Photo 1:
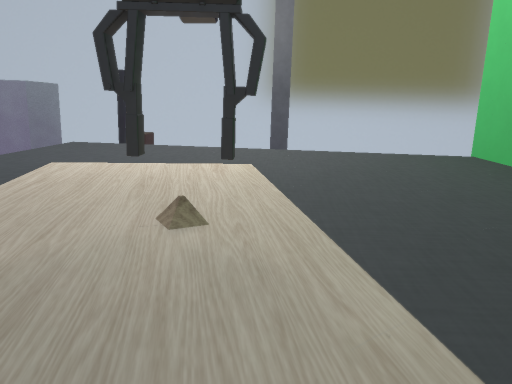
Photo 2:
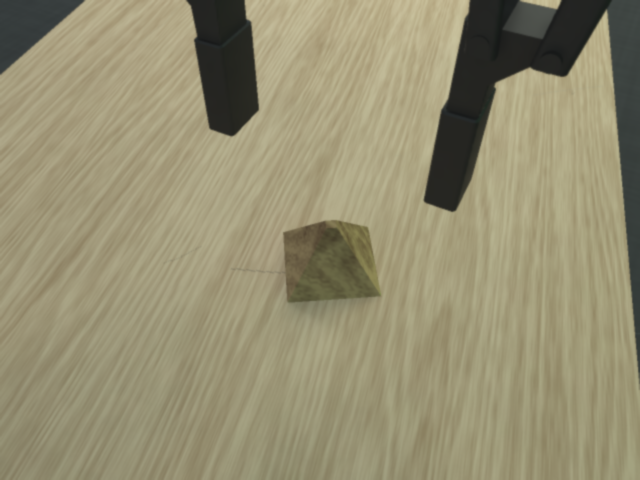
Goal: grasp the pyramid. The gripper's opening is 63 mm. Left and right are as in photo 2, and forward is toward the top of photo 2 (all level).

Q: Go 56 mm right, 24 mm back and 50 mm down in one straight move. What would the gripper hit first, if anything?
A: The pyramid
